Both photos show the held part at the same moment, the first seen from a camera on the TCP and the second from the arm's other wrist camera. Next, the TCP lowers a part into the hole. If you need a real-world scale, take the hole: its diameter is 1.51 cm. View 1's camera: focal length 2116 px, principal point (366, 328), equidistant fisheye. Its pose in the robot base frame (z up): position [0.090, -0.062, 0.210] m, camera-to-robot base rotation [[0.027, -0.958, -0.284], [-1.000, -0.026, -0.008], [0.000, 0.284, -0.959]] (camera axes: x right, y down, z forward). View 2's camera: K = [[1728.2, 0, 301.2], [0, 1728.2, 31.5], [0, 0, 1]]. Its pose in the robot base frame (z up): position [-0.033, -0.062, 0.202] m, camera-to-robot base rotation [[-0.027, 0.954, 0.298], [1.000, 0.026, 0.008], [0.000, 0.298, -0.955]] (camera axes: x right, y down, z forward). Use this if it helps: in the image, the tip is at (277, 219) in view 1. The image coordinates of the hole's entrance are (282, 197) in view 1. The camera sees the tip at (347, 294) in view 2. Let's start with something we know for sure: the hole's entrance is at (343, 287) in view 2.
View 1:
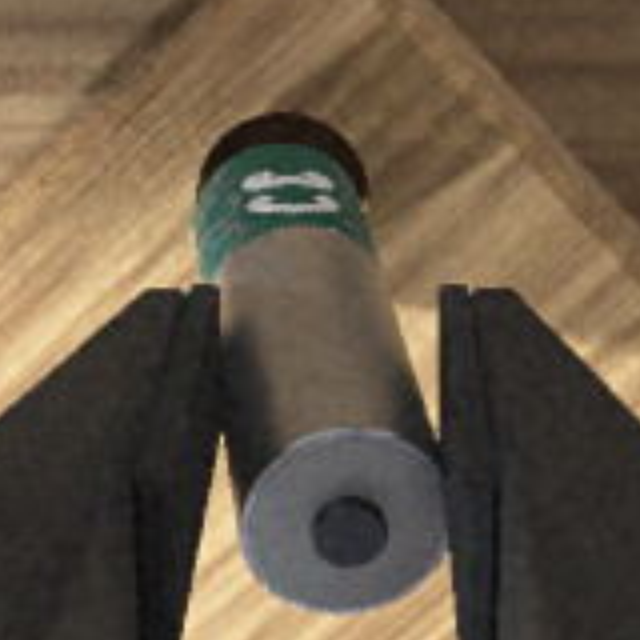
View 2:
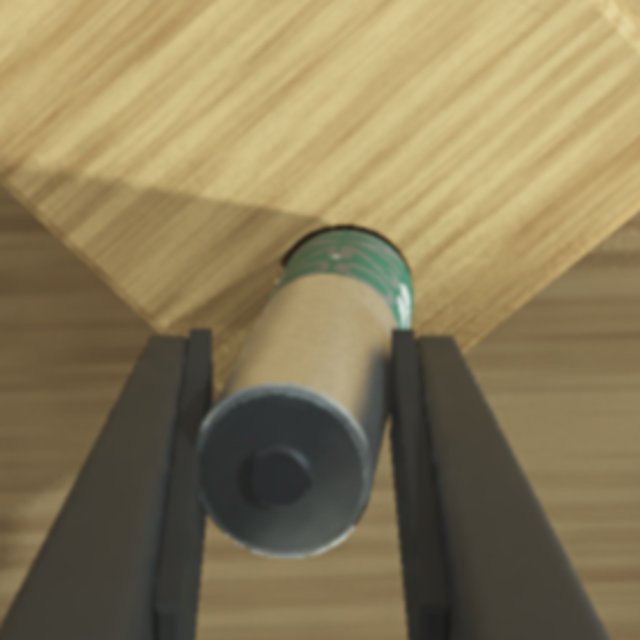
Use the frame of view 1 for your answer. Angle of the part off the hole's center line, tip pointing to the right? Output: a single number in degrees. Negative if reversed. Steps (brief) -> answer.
Tip at (277, 219)
50 mm back along its center line: (348, 527)
If it were straight, that would be at (245, 406)
The difference has a component of 100.6 px to the right
At about 15.74 px/mm, that's 100.6 / 15.74 = 6.4 mm
Its back end leans asin(6.4 / 50) = 7° that way, so its tip points to the left
Answer: -7
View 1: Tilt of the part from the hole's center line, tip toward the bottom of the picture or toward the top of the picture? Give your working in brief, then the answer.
Tip at (277, 219)
50 mm back along its center line: (348, 527)
If it were straight, that would be at (245, 406)
The difference has a component of 126.8 px toward the bottom of the picture
At about 14.77 px/mm, that's 126.8 / 14.77 = 8.6 mm
Its back end leans asin(8.6 / 50) = 10° that way, so its tip points toward the top of the picture
Answer: up
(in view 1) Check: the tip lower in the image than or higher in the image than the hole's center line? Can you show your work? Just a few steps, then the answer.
Tip at (277, 219), hole at (282, 197)
Gap along the axis ≈ 3.8 mm
Pushed straight in, it lands at (279, 208)
Its miss has a component of 11.5 px toward the bottom of the picture
Scale that way ≈ 11.19 px/mm
Offset = 11.5 / 11.19 = 1.0 mm
Answer: lower
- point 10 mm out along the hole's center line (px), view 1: (278, 224)
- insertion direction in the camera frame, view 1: [0.00, -0.28, 0.96]
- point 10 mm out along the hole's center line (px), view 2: (345, 330)
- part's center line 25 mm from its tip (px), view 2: (319, 370)
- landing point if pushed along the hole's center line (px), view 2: (346, 279)
